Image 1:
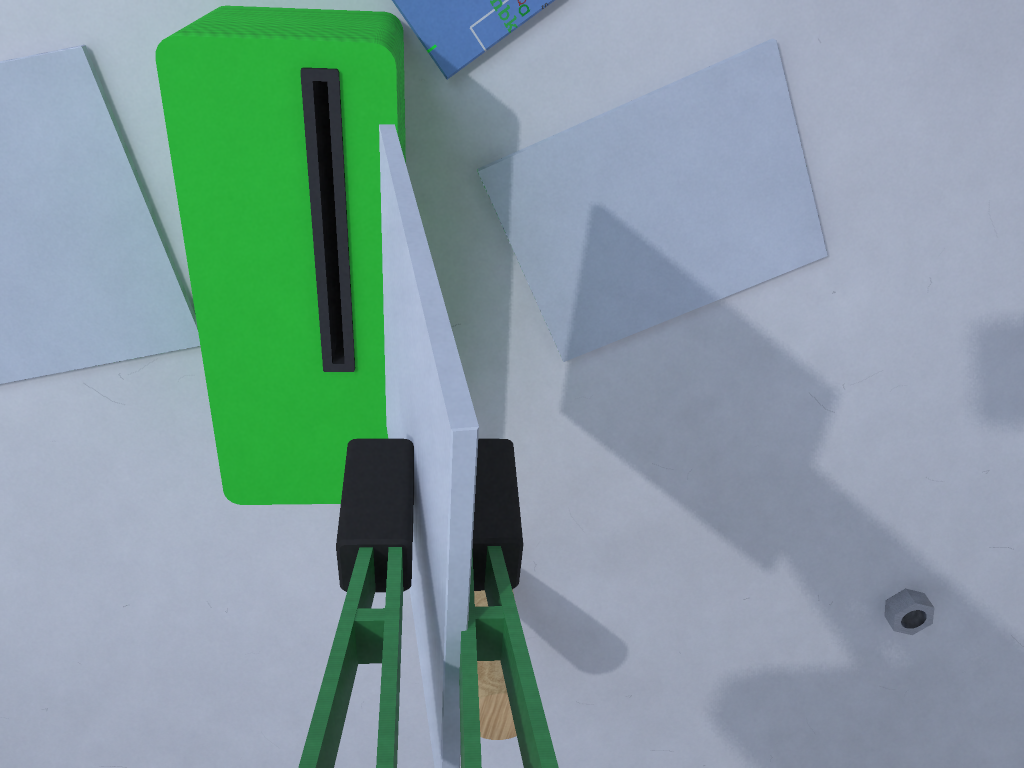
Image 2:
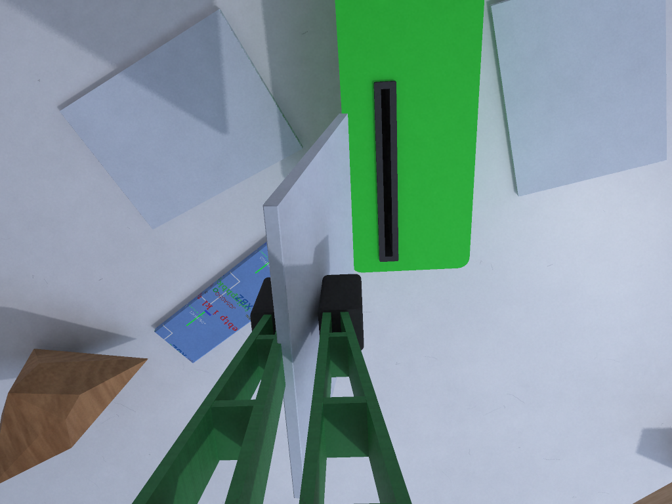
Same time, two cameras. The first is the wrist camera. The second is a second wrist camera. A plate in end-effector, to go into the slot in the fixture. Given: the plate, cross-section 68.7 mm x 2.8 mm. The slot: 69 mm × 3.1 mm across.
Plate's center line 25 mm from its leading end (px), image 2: x=336, y=244
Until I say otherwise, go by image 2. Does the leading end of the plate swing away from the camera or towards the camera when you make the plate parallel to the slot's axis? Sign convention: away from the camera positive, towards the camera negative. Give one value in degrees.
-5
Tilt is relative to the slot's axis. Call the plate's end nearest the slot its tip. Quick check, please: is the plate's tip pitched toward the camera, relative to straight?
No
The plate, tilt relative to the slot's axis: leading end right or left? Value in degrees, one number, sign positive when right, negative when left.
7
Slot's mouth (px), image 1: x=330, y=234
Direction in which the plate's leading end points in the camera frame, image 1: [-0.20, -0.58, 0.79]
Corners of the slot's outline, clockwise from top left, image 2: x=380, y=89, x=389, y=88, x=392, y=256, x=385, y=256
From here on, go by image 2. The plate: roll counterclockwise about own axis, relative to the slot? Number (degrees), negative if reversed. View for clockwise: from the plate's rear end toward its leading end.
0
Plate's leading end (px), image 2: x=347, y=215
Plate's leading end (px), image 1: x=390, y=291
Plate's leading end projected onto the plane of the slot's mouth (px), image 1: x=396, y=235
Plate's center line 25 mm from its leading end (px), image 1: x=402, y=359
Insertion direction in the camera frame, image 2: [0.02, -0.48, 0.88]
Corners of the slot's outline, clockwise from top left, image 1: x=312, y=80, x=327, y=81, x=344, y=363, x=332, y=363
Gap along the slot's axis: 31.6 mm
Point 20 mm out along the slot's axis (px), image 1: x=320, y=268
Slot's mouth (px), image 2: x=387, y=179
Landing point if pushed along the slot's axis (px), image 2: x=347, y=181
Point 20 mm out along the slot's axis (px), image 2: x=390, y=199
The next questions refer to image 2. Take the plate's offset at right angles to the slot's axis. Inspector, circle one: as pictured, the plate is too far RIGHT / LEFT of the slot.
Left
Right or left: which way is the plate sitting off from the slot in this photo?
left
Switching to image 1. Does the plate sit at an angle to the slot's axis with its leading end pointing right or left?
Left
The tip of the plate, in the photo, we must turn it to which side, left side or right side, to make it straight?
right
